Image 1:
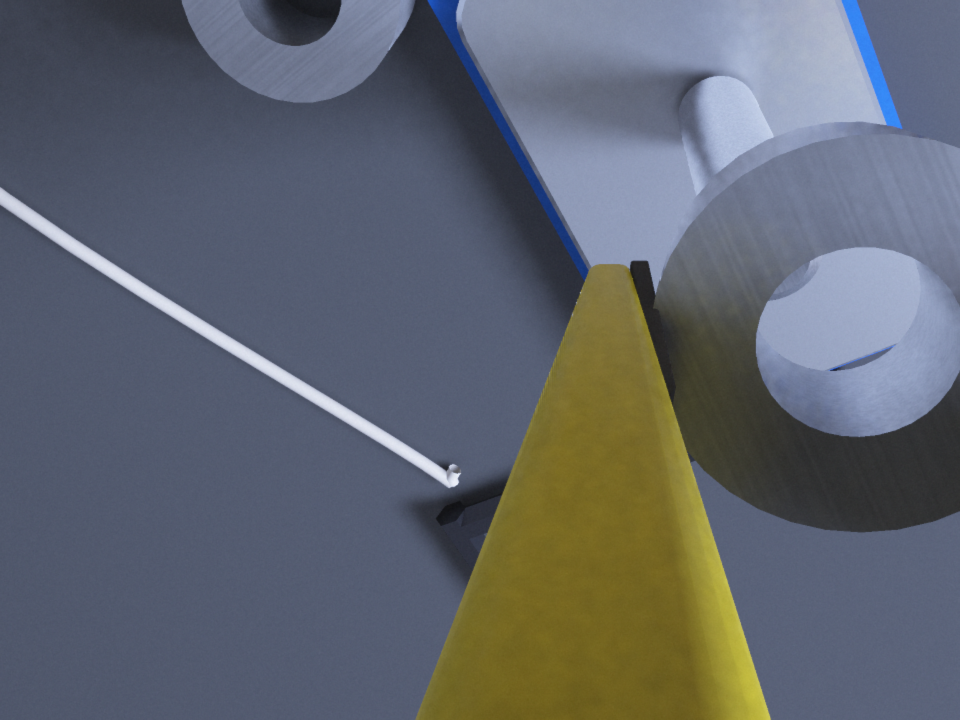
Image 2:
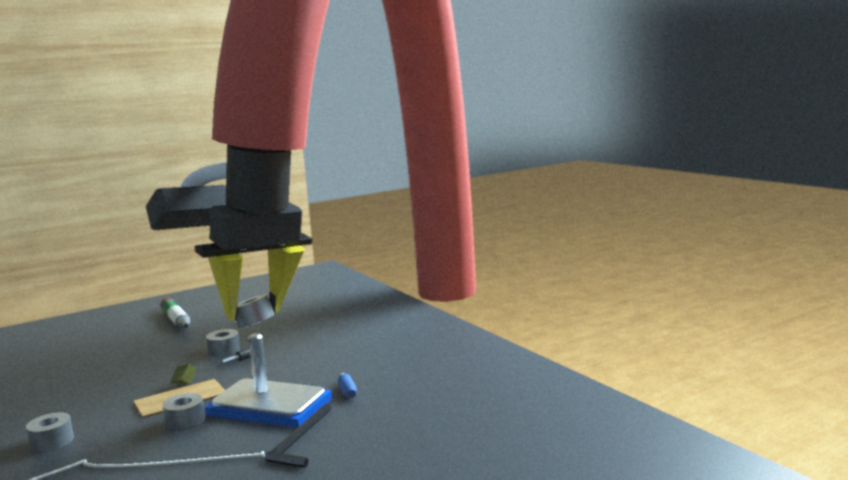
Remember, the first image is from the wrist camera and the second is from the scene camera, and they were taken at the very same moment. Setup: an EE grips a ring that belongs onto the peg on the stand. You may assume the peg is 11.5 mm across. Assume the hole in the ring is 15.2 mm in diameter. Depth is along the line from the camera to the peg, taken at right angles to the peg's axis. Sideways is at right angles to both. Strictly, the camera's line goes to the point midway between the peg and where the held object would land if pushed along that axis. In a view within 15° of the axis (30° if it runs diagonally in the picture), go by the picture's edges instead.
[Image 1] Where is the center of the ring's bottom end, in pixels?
(833, 294)

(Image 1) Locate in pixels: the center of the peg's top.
(770, 260)

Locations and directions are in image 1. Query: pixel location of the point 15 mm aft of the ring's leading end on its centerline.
(853, 335)

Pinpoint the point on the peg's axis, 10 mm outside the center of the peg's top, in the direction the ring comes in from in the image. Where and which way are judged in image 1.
(787, 306)

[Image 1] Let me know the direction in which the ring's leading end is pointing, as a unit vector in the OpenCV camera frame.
[0.24, -0.28, 0.93]

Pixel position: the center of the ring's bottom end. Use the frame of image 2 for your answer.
(256, 320)

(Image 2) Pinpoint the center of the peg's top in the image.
(254, 335)

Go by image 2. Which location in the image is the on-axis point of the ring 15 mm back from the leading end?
(249, 304)

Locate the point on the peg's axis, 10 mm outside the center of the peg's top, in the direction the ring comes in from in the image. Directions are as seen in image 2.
(253, 323)

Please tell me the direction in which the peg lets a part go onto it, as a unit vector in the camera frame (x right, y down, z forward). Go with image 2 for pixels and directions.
[0.06, 0.97, 0.23]

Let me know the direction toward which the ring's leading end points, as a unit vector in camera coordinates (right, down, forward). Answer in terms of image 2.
[0.33, 0.94, 0.12]

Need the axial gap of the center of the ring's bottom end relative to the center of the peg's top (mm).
11.0 mm

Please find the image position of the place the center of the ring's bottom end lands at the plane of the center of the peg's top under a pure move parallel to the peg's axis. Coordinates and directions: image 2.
(257, 333)

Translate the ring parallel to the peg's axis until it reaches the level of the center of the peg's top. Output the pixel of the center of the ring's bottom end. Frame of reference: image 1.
(810, 244)

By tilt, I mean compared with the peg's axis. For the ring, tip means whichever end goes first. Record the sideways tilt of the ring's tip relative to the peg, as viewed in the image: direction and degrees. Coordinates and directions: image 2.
Right, 14°

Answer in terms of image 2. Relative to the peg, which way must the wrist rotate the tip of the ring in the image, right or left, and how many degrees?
Left, 14 degrees

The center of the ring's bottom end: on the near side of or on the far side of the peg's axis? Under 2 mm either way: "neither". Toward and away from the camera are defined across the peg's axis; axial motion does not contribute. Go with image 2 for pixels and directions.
far side

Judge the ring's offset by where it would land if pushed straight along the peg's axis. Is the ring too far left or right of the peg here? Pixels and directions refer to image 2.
right

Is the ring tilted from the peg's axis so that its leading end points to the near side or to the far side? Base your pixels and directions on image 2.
near side
